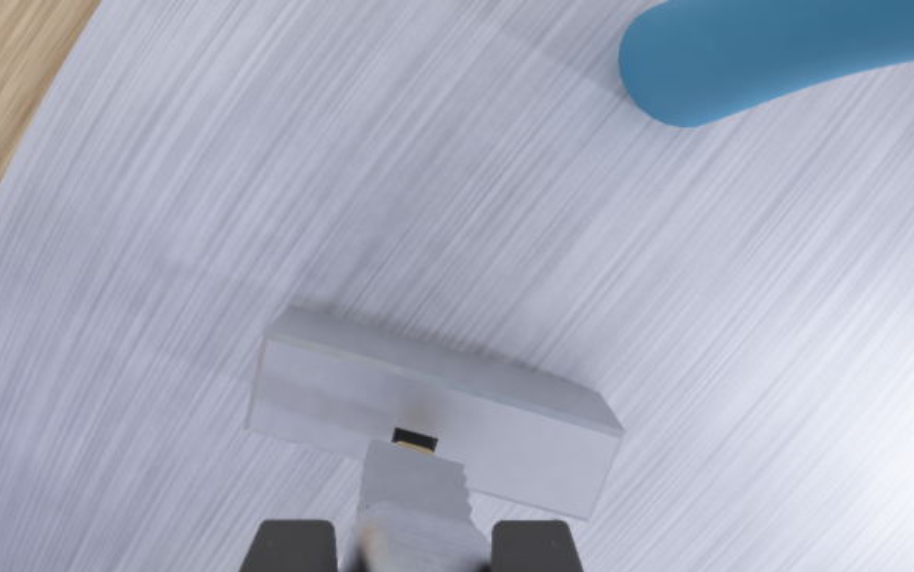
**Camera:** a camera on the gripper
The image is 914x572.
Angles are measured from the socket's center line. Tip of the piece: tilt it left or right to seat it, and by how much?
Right by 2°
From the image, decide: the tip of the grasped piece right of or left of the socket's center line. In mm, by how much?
0.0 mm
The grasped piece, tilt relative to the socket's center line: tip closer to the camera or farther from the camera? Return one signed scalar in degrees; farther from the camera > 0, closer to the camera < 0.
0
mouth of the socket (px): (414, 440)
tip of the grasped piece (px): (414, 448)
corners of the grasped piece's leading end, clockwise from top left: (400, 441), (429, 449), (427, 456), (398, 448)
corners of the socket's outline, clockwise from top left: (396, 429), (436, 439), (432, 451), (393, 440)
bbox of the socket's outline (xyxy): [393, 429, 436, 451]
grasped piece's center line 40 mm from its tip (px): (414, 553)
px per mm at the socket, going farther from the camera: 4.7
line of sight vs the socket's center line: 21 degrees
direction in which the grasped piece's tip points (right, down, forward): [-0.04, -0.41, 0.91]
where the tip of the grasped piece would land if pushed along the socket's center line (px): (414, 439)
